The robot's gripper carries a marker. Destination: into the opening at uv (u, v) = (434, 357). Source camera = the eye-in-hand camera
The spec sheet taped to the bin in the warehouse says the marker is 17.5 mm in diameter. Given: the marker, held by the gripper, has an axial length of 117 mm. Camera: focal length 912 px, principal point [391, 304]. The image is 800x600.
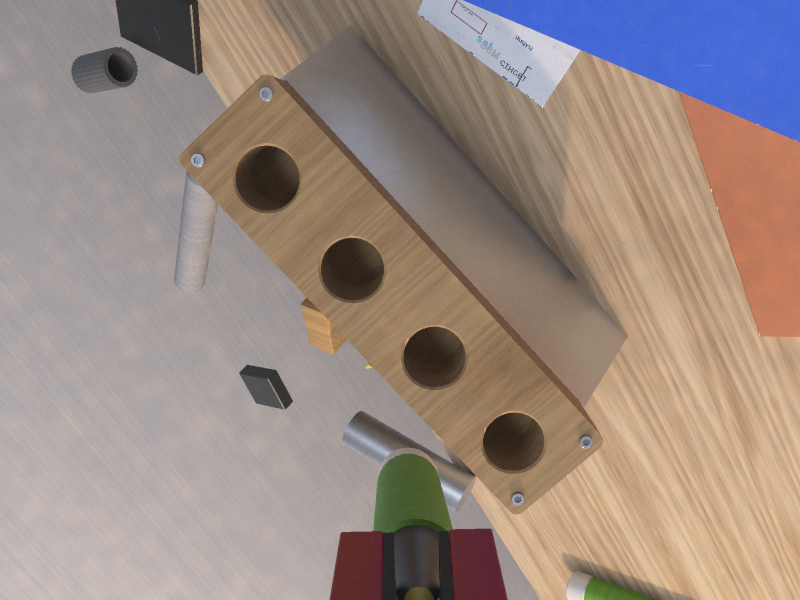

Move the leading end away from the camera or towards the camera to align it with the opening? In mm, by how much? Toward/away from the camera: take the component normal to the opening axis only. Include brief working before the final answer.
Leading end at [407, 477], opening at [434, 357]
Gap along the axis ≈ 64.0 mm
Pushed straight in, it lands at [407, 409]
Its miss has a component of 50.5 px away from the camera
Scale that way ≈ 2.7 px/mm
Offset = 50.5 / 2.7 = 18.7 mm
So: 18.7 mm towards

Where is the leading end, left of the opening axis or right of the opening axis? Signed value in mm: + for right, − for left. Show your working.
Leading end at [407, 477], opening at [434, 357]
Gap along the axis ≈ 64.0 mm
Pushed straight in, it lands at [407, 409]
Its miss has a component of 30.6 px left
Scale that way ≈ 2.8 px/mm
Offset = 30.6 / 2.8 = 10.9 mm
So: -10.9

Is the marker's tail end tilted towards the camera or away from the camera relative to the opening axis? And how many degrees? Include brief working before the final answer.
If it were straight, the marker would be seen about 22° from end-on
It's seen about 11° from end-on
Its tail end leans 22 - 11 = 11° towards the camera, so its leading end points away from the camera
So: 11° towards

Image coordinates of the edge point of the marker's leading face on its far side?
[409, 503]

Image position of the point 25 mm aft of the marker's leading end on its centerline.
[409, 495]

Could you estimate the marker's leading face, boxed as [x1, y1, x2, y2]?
[381, 450, 434, 503]

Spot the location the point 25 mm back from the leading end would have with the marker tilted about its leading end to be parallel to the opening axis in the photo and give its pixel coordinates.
[408, 513]

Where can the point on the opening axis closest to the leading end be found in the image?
[441, 413]
